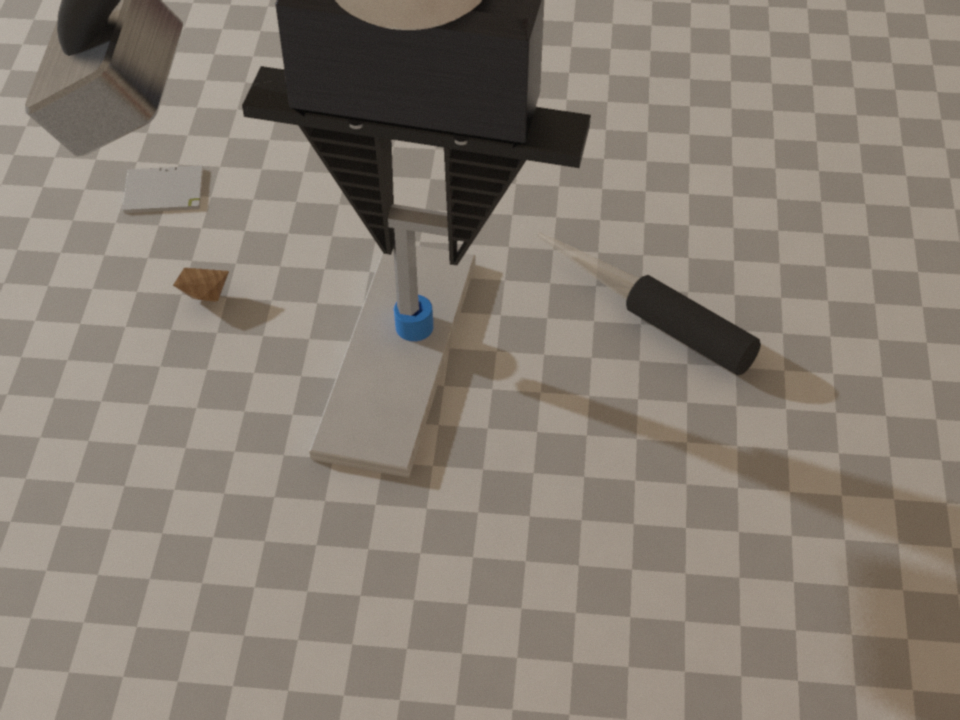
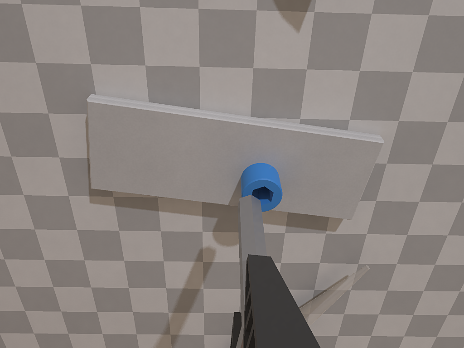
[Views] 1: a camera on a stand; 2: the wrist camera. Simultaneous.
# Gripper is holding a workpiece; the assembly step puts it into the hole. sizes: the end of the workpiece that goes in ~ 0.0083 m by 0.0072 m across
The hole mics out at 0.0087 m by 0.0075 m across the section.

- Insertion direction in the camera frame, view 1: [0.02, 0.62, 0.78]
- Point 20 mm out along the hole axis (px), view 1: (410, 272)

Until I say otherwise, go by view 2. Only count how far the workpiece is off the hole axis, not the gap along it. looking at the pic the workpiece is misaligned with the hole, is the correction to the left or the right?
to the right

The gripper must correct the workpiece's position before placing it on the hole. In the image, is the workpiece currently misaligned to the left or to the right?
To the left

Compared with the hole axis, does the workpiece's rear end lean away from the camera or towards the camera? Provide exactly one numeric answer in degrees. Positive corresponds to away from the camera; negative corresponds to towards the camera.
1.0
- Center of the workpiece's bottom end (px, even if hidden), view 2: (248, 203)

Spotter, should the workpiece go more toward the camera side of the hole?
No

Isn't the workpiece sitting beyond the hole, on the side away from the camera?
No
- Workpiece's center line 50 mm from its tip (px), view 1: (402, 214)
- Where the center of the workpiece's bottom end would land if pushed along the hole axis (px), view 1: (408, 318)
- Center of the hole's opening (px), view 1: (413, 308)
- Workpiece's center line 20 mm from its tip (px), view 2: (251, 244)
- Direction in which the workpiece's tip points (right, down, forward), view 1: [0.00, 0.62, 0.79]
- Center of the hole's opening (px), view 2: (262, 196)
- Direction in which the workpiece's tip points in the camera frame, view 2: [-0.01, -0.55, 0.84]
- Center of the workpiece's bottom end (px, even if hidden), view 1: (408, 308)
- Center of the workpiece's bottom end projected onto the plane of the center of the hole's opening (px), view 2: (248, 193)
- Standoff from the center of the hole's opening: 6 mm
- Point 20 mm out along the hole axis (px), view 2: (267, 233)

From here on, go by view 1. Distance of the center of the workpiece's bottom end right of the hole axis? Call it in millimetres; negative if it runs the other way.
-2

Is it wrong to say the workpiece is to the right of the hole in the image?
Yes
